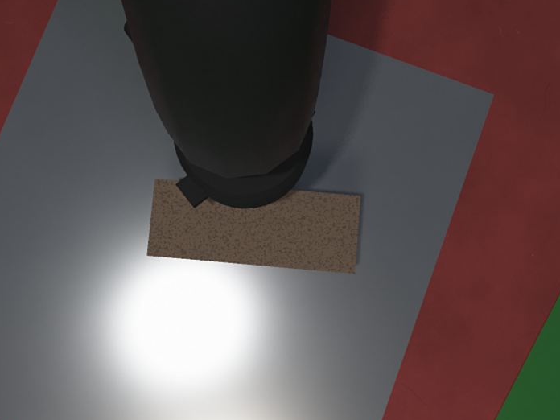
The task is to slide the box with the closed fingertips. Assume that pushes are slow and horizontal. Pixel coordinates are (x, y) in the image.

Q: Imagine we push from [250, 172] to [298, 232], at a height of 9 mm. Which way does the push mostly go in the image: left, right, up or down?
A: down

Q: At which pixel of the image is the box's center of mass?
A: [255, 228]

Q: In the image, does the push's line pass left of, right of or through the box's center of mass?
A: Right of it

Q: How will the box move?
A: It slides, and turns clockwise by about 25° (seen from above).
